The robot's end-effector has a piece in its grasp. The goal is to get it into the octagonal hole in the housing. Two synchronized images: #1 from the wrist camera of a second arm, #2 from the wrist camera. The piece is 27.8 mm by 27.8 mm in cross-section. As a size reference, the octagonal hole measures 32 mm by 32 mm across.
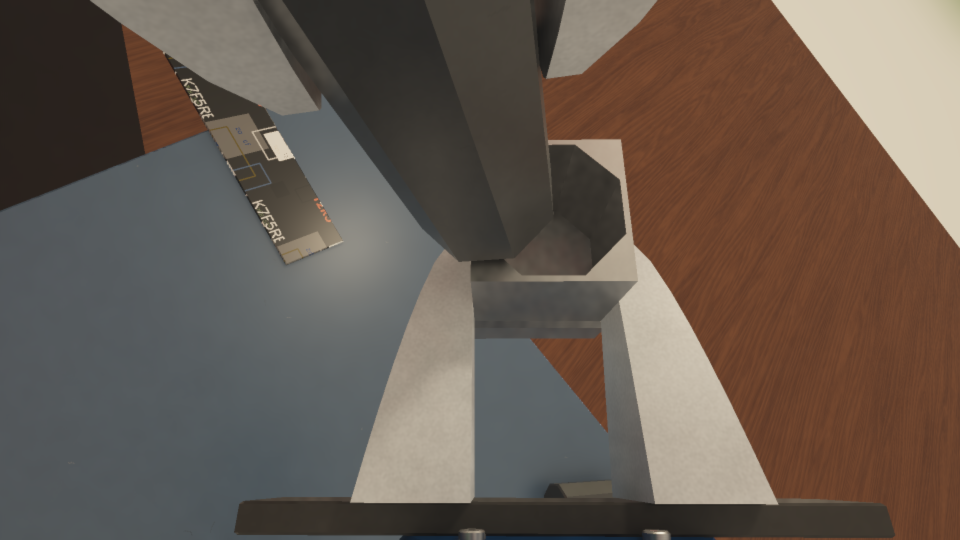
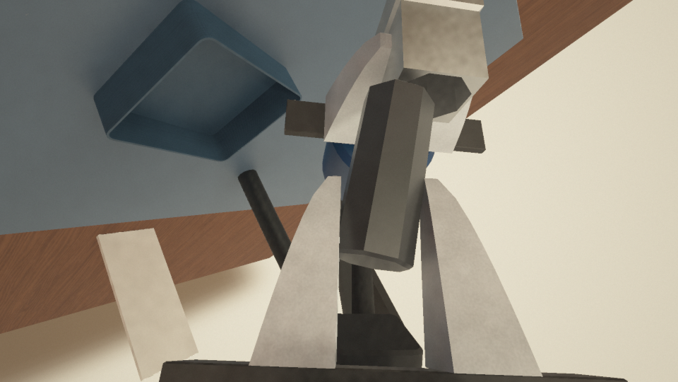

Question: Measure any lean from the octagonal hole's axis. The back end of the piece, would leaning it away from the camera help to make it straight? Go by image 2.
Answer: Yes
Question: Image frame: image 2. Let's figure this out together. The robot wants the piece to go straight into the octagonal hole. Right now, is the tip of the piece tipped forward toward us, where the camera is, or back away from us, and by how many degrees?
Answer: Back away from us, 3 degrees.
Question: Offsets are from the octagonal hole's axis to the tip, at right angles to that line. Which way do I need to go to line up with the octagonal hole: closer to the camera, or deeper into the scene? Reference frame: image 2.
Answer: Deeper into the scene.
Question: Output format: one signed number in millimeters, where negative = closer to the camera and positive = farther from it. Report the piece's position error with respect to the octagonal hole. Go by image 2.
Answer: -5.2
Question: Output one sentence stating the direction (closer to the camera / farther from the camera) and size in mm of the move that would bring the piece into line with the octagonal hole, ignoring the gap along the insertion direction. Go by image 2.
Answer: Move it 5.2 mm farther from the camera.
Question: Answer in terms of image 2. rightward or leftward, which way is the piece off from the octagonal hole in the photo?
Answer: leftward
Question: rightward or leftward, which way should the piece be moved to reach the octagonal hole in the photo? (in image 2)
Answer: rightward
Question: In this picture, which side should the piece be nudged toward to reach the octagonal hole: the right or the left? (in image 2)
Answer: It should be nudged toward the right.
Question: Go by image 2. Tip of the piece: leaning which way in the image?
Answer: Right
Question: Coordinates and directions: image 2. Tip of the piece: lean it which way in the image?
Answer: Left
